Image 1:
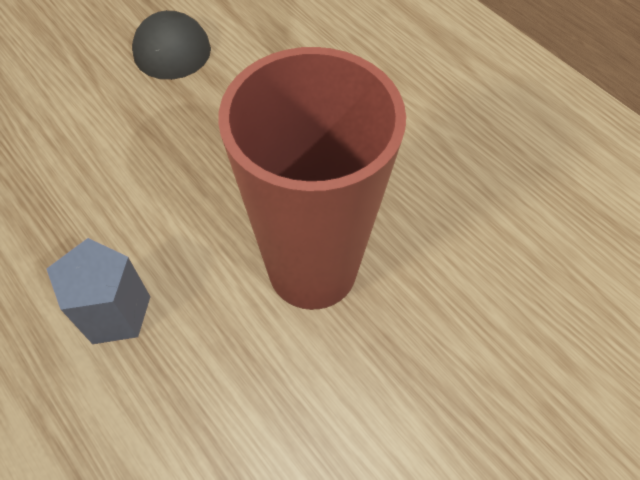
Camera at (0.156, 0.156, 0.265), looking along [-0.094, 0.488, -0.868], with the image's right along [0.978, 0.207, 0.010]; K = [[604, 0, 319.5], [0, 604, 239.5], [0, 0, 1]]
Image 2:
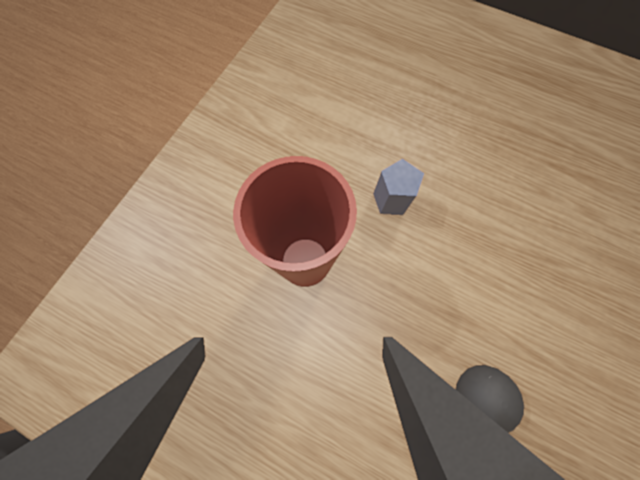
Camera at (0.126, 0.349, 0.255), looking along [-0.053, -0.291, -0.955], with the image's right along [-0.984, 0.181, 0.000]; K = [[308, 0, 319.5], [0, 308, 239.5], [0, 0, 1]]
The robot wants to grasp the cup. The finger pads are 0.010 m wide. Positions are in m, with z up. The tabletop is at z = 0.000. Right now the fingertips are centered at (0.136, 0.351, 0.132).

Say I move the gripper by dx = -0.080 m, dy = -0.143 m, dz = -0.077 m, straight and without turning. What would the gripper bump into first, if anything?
The cup
